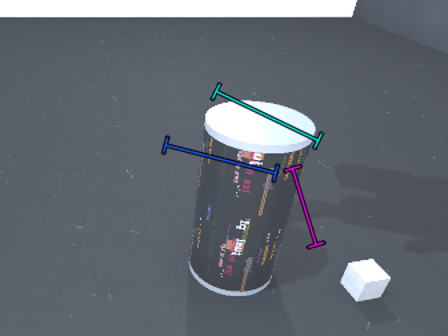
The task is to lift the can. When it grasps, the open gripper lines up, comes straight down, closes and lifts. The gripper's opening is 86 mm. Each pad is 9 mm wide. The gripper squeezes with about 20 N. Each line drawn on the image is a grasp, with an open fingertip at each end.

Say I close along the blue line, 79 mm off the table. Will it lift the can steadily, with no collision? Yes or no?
No
